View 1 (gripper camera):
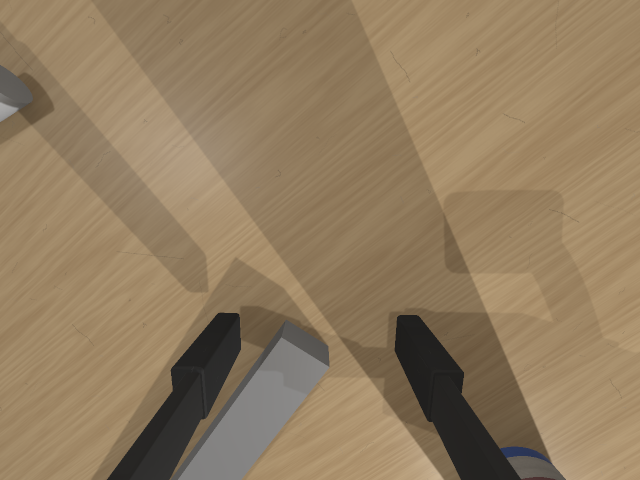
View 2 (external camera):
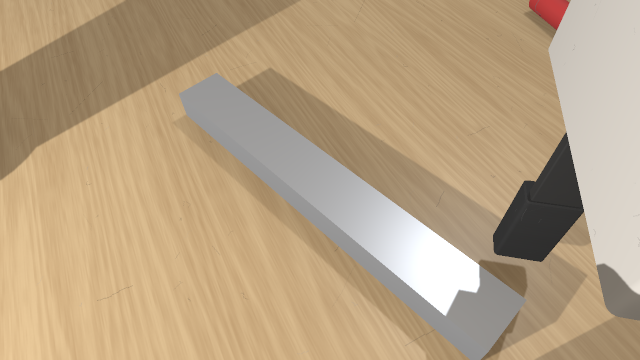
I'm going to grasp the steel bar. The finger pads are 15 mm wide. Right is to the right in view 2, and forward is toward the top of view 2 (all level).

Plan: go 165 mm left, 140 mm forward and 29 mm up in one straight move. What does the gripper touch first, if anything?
Nothing
